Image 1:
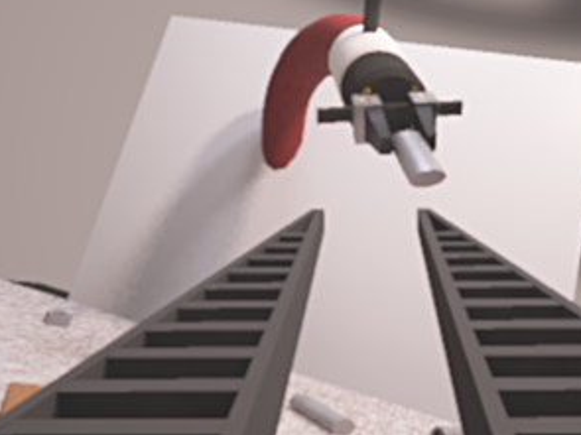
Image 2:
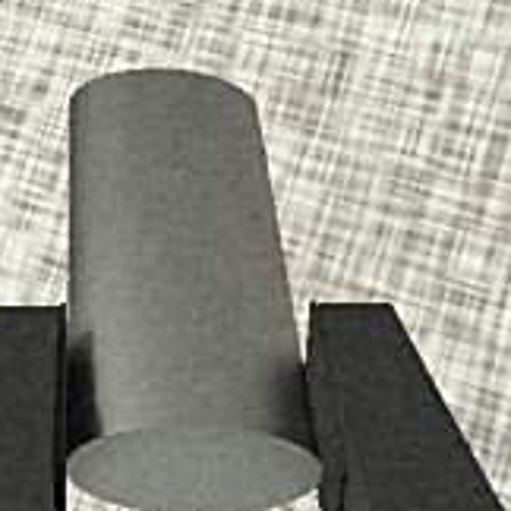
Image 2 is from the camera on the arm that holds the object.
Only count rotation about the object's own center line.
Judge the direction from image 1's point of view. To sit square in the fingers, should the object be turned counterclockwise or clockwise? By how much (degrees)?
5° clockwise
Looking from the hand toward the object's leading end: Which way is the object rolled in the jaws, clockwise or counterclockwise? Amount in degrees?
5° clockwise
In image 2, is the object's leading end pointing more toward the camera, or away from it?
away
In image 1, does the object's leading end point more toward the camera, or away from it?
toward
